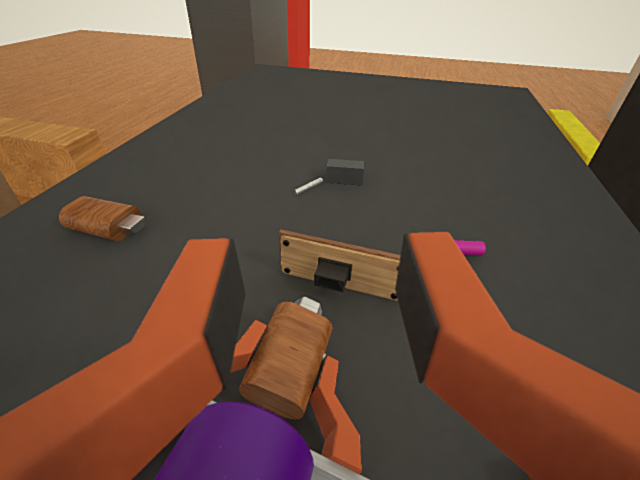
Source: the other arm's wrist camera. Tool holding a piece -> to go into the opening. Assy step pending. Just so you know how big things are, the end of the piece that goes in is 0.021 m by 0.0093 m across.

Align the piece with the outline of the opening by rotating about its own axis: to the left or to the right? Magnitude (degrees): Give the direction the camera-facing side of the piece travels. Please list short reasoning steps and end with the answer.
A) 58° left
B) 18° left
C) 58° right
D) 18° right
Across its tip, its midline runs from [298, 298] to [322, 309]
Matched to the opening, that would run from [297, 300] to [323, 306]
So it's rolled about 18° to the right
Answer: B
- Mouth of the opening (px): [328, 283]
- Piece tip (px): [310, 303]
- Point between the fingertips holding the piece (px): [292, 348]
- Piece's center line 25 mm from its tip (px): [299, 331]
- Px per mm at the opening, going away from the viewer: 0.9
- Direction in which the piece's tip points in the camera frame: [0.28, -0.60, 0.75]
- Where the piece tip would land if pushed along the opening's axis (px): [321, 278]
